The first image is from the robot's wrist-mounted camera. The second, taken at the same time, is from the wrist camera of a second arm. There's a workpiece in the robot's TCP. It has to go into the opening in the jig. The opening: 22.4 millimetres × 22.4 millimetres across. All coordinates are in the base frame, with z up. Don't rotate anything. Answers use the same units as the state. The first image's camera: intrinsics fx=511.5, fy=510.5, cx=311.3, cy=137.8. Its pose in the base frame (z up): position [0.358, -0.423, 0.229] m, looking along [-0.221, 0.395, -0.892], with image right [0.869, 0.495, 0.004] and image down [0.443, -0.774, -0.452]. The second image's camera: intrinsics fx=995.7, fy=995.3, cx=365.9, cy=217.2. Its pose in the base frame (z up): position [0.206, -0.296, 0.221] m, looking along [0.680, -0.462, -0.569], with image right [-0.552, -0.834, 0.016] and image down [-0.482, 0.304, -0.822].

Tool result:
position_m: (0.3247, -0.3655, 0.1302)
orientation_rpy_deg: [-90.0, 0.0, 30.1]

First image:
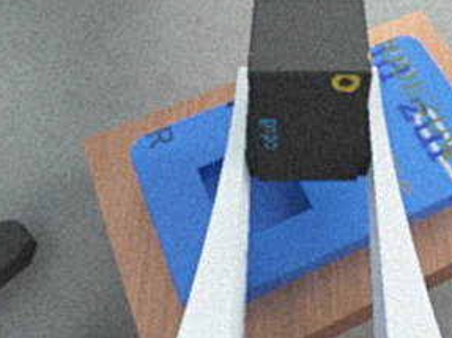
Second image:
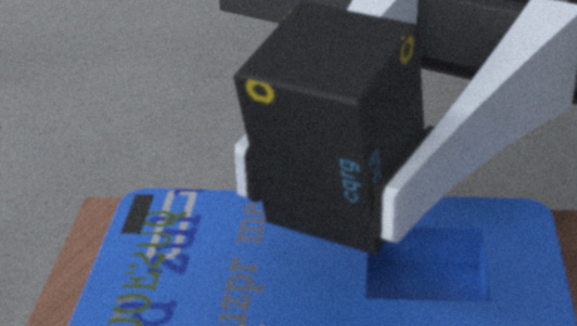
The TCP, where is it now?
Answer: (0.3247, -0.3655, 0.1302)
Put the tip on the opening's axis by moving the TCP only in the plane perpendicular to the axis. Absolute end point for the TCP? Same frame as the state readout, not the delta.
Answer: (0.3158, -0.3773, 0.1302)
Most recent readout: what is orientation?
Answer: [-90.0, 0.0, 30.1]
